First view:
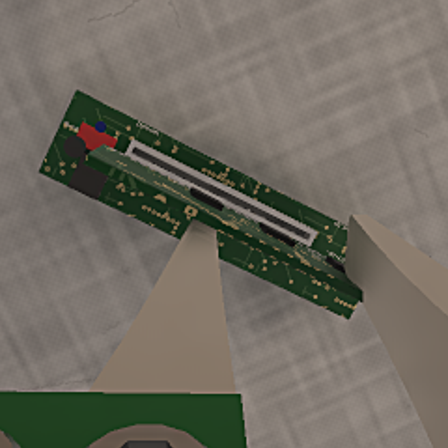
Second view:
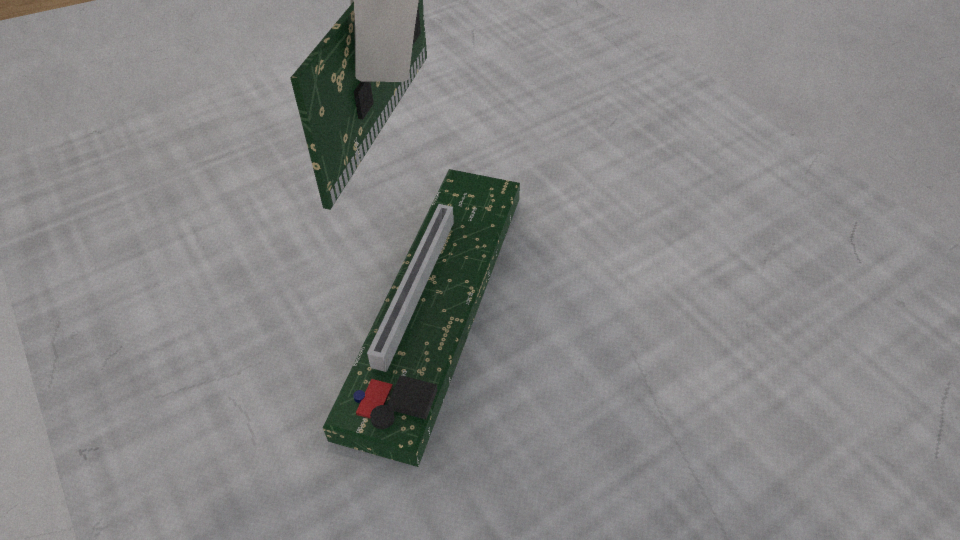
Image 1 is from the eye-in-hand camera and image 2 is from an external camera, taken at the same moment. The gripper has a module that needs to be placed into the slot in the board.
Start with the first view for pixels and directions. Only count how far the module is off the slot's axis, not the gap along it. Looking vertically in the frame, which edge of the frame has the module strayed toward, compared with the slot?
The top edge
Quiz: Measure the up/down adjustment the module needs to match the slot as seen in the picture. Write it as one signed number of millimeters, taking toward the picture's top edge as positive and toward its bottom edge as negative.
-3.0 mm
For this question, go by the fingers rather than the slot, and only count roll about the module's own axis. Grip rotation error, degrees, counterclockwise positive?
-26°
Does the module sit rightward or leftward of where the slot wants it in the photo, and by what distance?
Leftward, 4.2 mm
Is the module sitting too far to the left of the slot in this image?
Yes
